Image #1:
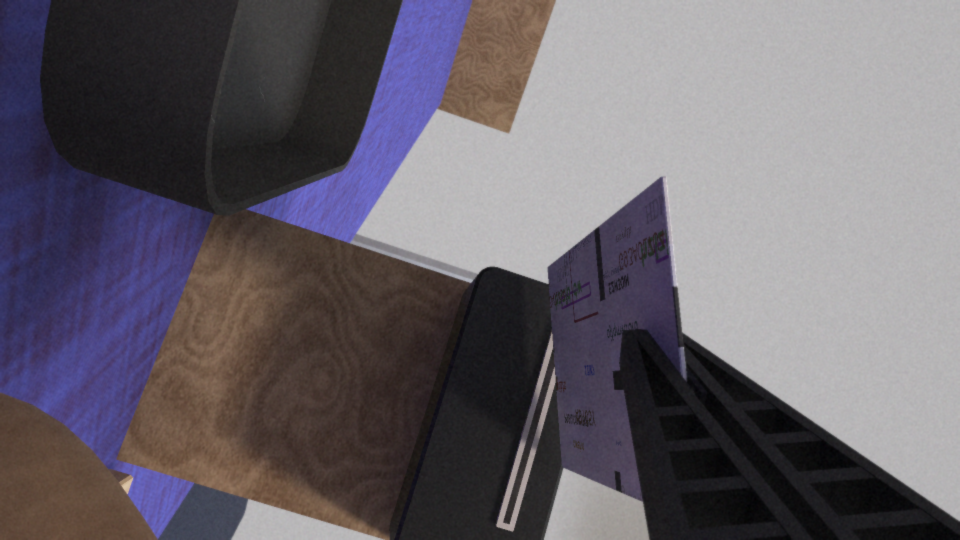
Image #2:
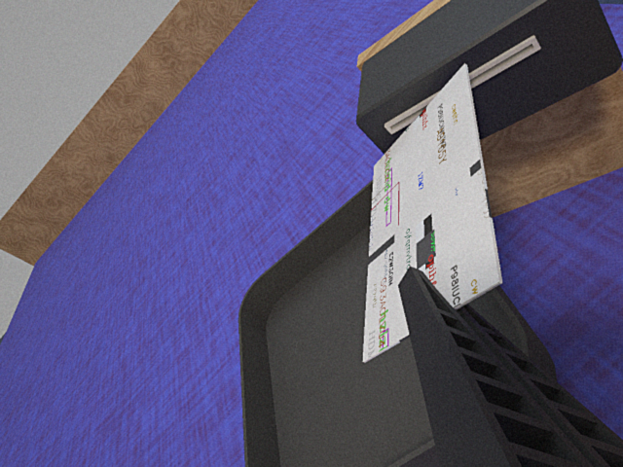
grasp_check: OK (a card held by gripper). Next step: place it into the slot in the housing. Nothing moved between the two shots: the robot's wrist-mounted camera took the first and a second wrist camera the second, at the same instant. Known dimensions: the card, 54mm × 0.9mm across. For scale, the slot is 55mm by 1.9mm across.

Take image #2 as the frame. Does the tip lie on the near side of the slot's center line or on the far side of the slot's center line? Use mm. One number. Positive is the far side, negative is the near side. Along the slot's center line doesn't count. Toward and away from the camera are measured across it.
7.3
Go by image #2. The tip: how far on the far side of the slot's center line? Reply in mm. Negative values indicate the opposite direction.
7.3
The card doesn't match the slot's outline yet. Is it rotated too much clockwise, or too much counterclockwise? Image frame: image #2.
It's rotated too much counterclockwise.
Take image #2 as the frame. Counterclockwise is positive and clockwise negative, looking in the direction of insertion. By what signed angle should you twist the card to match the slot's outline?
-20°
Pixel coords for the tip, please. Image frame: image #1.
(555,364)
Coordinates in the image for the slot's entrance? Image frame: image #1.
(534,422)
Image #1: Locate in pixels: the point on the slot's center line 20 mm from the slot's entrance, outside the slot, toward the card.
(551,426)
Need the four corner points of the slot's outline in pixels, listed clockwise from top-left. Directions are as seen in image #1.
(558,327), (564,329), (510,522), (503,520)
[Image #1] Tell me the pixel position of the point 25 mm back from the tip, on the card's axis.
(579,360)
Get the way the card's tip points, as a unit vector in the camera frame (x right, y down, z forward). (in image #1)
[-0.12, 0.17, 0.98]
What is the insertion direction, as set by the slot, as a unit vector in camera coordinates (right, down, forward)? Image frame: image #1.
[-0.13, 0.17, 0.98]
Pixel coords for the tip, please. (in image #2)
(415,120)
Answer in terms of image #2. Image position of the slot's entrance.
(455,91)
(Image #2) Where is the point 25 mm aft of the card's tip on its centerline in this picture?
(416,166)
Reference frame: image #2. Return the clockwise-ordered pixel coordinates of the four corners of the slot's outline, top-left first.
(390,126), (530,44), (532,48), (393,129)
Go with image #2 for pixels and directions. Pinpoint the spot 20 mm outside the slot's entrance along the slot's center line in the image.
(459,125)
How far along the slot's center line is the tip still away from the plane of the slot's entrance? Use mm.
4.4 mm
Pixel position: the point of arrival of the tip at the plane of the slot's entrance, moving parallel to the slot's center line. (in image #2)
(415,113)
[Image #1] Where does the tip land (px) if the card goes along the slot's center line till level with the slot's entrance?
(552,365)
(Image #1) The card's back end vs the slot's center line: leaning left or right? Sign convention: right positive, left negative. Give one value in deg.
0
